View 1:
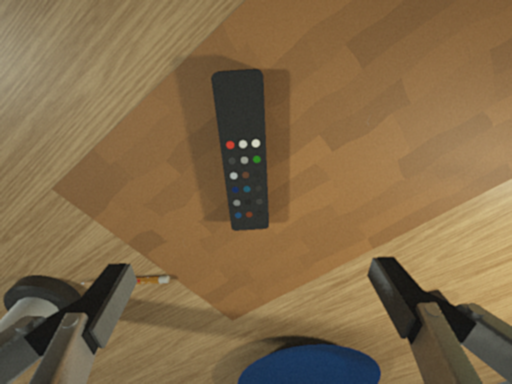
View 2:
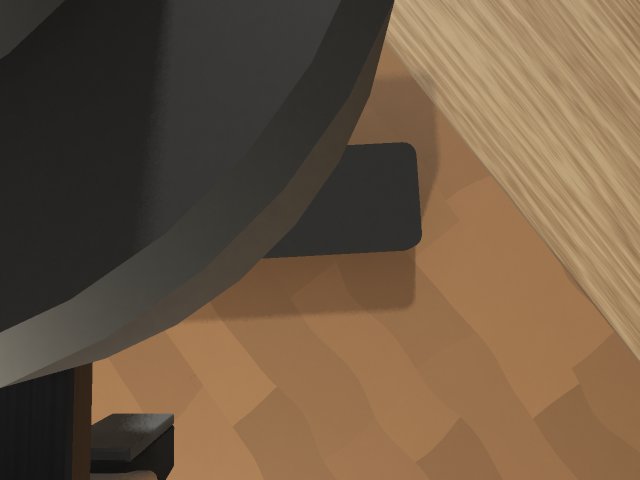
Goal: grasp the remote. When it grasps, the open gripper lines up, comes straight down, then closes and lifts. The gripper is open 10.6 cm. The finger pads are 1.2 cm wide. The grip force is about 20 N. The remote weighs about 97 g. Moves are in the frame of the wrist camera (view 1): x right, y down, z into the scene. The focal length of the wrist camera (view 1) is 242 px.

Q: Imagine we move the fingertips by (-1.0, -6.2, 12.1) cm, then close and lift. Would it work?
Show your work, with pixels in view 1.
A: Open fingertips: (187, 164) and (299, 162)
Their height above the table: 2.3 cm
Way in: clear.
Between the pads: nothing. They close 0.5 cm short of it.
Answer: No
